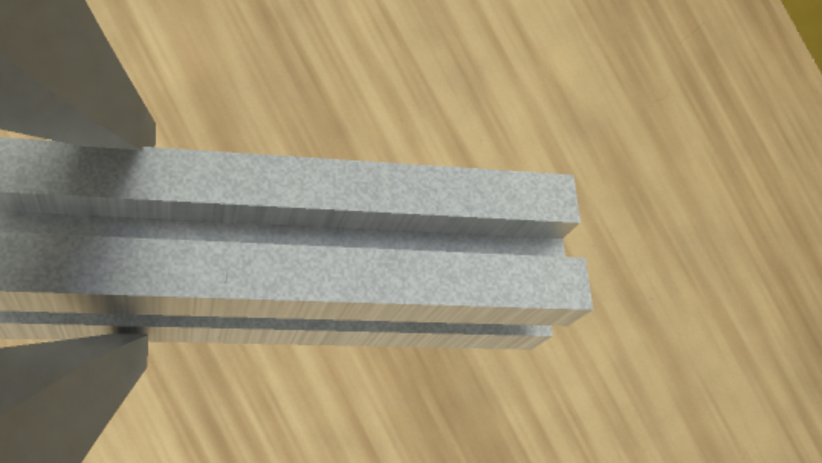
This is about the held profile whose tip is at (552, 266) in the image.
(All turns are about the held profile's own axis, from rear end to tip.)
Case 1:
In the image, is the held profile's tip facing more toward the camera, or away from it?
away
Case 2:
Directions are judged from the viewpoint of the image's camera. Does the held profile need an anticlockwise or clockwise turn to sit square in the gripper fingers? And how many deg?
clockwise, 22 degrees
